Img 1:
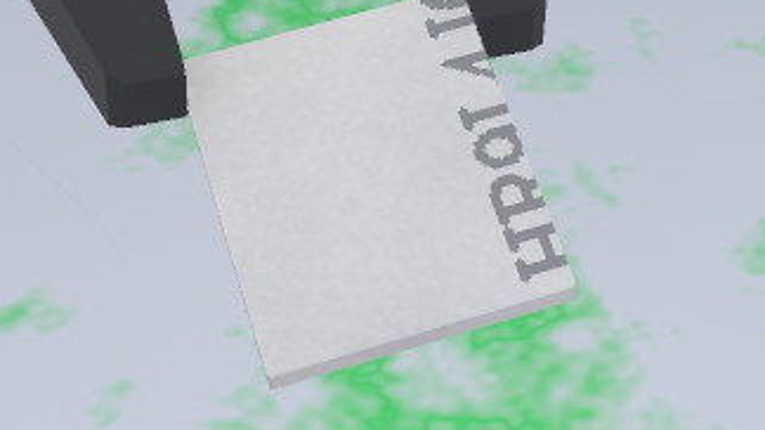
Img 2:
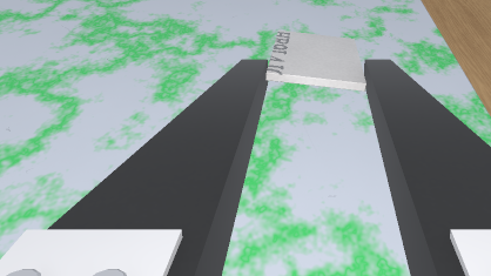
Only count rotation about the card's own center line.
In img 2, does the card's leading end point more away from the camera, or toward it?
away

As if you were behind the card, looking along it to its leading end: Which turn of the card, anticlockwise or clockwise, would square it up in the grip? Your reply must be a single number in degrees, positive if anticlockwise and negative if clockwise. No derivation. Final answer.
7

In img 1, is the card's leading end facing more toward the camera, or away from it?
toward
